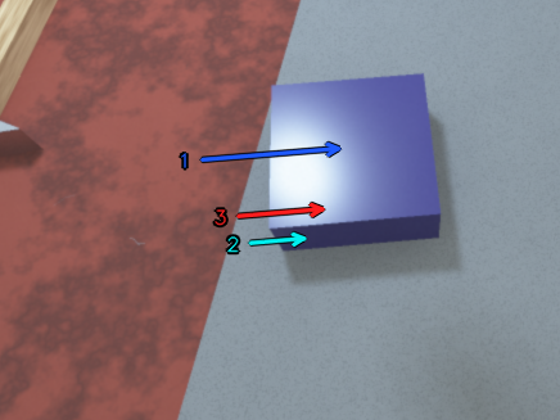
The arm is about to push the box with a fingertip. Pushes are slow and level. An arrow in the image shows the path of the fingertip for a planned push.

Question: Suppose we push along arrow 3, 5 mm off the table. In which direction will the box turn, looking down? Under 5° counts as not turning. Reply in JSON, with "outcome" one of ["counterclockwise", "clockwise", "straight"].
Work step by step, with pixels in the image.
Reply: The push goes from (238, 216) to (321, 209).
In the image, it goes mostly right.
The center of mass is at (354, 160). Projected to the push's height, it's at (356, 171).
The push's line passes below the center of mass.
Pushing right, below the center of mass, turns it counterclockwise.
Answer: {"outcome": "counterclockwise"}
